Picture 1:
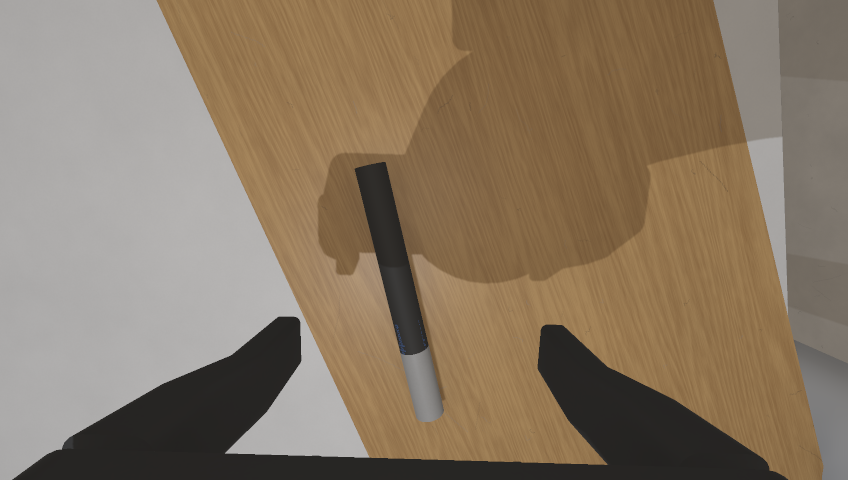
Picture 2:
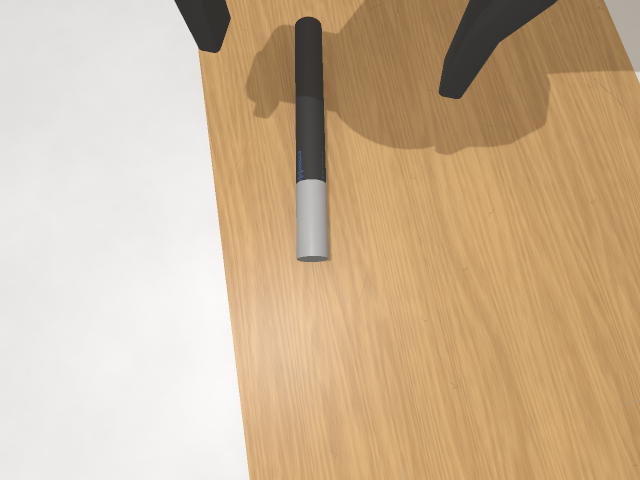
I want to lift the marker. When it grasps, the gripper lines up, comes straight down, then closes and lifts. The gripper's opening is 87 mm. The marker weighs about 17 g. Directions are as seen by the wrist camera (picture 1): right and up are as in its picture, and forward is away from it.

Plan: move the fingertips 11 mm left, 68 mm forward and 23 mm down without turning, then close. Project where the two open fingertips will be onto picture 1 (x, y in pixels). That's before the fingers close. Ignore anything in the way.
[322, 349] and [480, 354]

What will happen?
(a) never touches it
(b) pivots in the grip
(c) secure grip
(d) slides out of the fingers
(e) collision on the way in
c

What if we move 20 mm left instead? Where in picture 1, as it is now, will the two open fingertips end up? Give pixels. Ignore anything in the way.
[247, 341] and [485, 348]

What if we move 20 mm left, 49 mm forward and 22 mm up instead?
[294, 269] and [469, 274]
